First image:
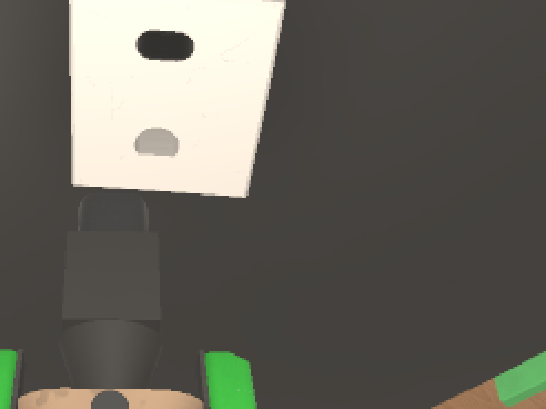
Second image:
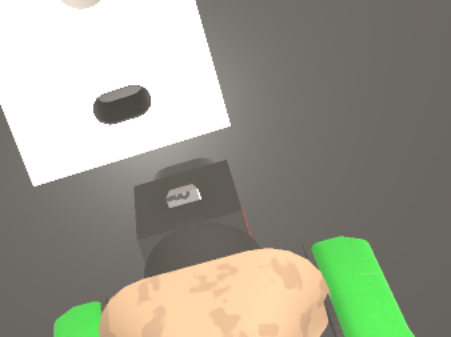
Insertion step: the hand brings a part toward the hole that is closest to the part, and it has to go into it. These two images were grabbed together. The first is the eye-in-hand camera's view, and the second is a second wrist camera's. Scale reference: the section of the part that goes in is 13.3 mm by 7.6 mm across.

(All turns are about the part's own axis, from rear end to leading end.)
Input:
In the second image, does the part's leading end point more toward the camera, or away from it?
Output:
Away
